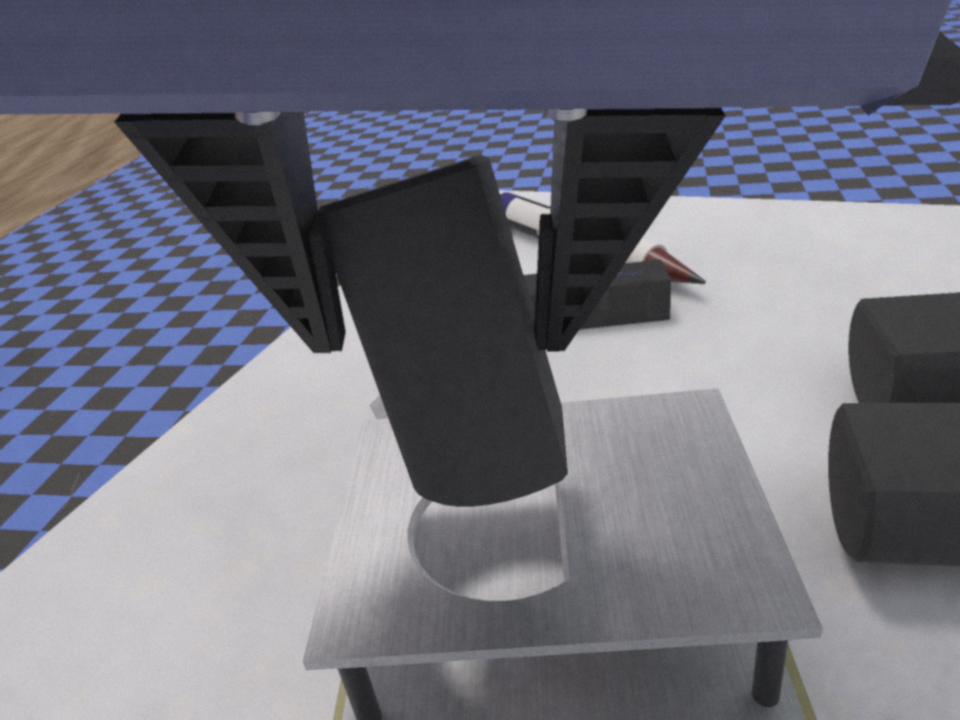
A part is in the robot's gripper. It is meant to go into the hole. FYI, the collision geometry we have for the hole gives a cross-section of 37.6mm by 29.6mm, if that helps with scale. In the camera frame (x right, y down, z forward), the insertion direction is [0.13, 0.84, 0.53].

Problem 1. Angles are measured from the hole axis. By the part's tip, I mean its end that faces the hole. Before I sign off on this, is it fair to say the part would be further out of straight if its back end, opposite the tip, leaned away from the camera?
Yes

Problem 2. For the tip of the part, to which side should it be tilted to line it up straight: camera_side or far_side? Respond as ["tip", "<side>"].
["tip", "far_side"]

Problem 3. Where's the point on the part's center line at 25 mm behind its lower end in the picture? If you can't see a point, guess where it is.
(470, 330)

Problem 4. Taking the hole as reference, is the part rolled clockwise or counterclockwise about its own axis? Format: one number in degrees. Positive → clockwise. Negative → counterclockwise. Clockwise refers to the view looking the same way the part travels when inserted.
0

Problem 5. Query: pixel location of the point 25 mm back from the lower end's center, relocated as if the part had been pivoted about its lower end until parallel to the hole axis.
(494, 341)

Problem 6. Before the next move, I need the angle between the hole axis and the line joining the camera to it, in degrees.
45

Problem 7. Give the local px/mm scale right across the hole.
5.0

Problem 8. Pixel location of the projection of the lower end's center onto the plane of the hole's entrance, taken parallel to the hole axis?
(520, 531)

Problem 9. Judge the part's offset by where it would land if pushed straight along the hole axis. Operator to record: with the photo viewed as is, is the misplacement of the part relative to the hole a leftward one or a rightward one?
Rightward

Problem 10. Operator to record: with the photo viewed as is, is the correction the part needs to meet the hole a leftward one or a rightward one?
Leftward

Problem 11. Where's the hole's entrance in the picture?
(504, 521)

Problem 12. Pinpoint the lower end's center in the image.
(510, 456)

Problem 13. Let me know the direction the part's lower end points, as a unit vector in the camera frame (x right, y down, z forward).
[0.29, 0.92, 0.26]

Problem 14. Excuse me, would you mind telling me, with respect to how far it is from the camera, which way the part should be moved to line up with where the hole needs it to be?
Farther from the camera

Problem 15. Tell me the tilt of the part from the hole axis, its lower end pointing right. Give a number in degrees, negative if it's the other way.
9
